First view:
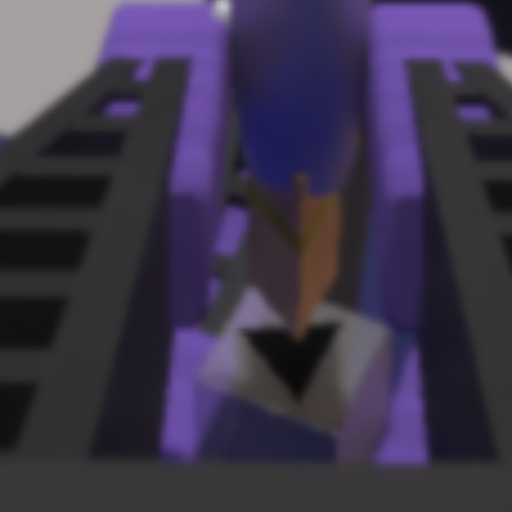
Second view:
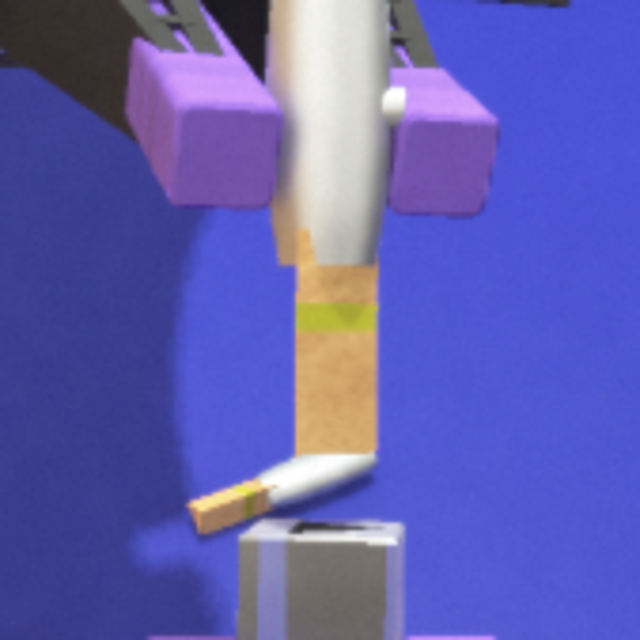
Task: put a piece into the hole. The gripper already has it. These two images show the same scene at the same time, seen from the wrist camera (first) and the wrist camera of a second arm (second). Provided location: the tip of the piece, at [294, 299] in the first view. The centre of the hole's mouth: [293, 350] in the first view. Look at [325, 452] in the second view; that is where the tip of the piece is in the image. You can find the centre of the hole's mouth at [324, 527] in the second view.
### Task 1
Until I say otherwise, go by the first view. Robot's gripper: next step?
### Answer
It's lined up and straight, so guide it straight in.
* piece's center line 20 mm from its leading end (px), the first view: [297, 132]
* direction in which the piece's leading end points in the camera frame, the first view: [-0.02, 0.81, 0.58]
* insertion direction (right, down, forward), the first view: [-0.01, 0.81, 0.58]
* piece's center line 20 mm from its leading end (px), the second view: [327, 222]
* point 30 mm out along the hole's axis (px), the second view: [328, 182]
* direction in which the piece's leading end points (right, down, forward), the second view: [-0.01, 1.00, 0.04]
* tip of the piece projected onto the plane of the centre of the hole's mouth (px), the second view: [325, 527]
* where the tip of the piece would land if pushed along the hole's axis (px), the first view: [293, 349]
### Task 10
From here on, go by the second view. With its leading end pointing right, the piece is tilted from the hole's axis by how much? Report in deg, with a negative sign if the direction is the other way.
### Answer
0
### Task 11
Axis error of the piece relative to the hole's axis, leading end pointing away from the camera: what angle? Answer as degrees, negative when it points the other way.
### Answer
0
